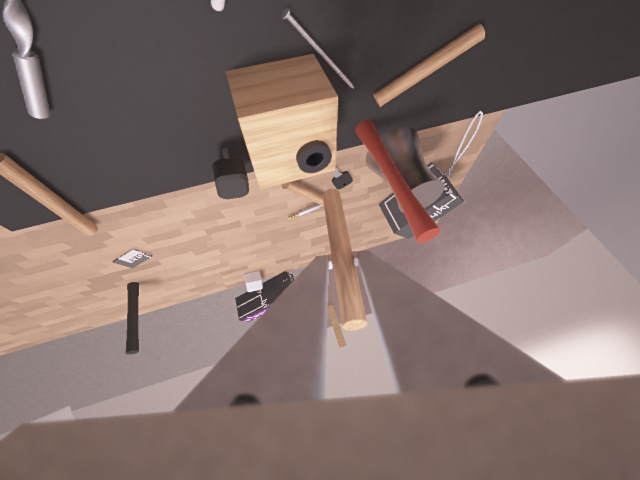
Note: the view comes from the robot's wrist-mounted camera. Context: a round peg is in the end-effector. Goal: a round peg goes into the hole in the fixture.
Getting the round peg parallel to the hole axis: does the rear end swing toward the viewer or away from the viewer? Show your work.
If it were straight, the round peg would be seen about 54° from end-on
It's seen about 43° from end-on
Its rear end leans 54 - 43 = 11° toward the viewer, so its tip points away from the viewer
Answer: Away
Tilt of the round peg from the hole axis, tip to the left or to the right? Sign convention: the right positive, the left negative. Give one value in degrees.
9
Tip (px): (331, 195)
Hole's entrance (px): (315, 160)
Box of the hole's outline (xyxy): [306, 153, 323, 167]
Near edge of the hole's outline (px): (312, 154)
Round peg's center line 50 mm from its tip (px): (342, 257)
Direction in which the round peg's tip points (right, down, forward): [-0.10, -0.77, 0.63]
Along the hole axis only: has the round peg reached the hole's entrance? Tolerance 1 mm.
No
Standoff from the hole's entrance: 35.1 mm
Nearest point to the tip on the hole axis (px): (330, 196)
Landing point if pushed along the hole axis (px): (315, 158)
